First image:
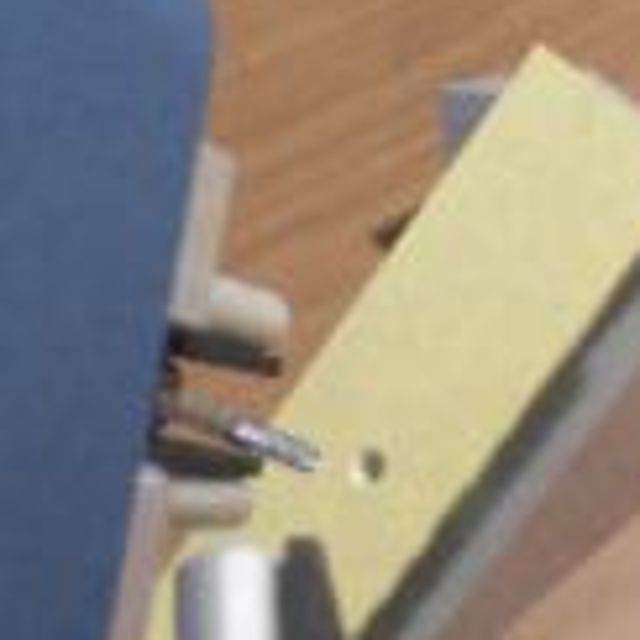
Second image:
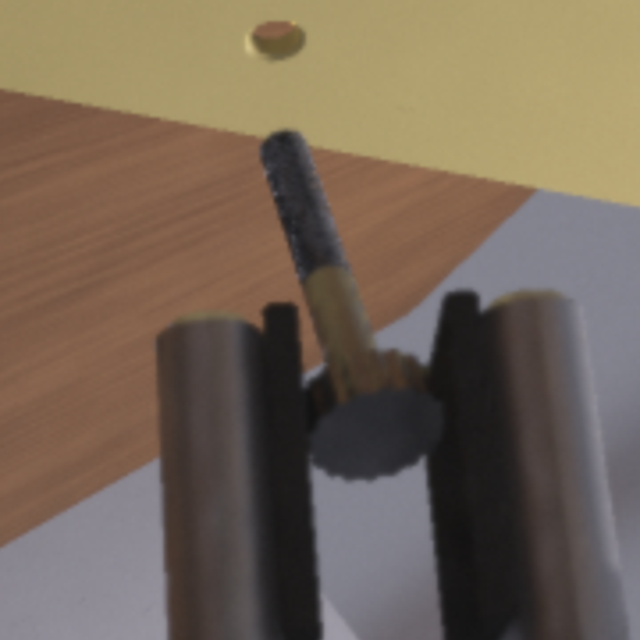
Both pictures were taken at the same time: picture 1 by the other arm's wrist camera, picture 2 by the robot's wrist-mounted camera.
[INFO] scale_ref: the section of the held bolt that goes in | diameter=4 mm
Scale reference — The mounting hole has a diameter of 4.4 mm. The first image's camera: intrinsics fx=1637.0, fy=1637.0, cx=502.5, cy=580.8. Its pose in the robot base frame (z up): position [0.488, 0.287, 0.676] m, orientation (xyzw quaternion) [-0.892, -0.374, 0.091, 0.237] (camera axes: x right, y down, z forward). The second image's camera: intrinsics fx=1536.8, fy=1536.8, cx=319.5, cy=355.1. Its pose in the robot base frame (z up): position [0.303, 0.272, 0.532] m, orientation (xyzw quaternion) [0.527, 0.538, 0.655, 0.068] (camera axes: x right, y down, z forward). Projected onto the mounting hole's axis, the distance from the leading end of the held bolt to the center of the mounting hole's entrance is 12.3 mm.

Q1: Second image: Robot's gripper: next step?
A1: Swing the held bolt's tail end 6.5° left and 13.4° to the far side, pivoting on its tip. Shift the held bolt 1 mm right and 2 mm to the far side. Then push it straight in.
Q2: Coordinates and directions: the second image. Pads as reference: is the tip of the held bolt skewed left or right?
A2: Left
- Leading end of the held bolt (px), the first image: [310, 459]
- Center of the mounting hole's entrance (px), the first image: [369, 467]
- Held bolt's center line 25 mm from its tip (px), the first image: [166, 402]
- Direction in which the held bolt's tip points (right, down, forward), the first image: [0.57, 0.20, 0.80]
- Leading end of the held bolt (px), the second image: [282, 147]
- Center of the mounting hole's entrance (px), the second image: [275, 41]
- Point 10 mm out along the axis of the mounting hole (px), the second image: [290, 136]
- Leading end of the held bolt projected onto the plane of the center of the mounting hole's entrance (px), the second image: [264, 27]
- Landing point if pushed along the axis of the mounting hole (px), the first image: [355, 470]
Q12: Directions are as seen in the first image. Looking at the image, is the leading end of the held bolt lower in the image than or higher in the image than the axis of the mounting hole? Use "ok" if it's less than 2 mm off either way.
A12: ok
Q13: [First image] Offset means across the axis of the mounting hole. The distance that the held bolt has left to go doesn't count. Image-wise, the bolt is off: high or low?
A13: Low
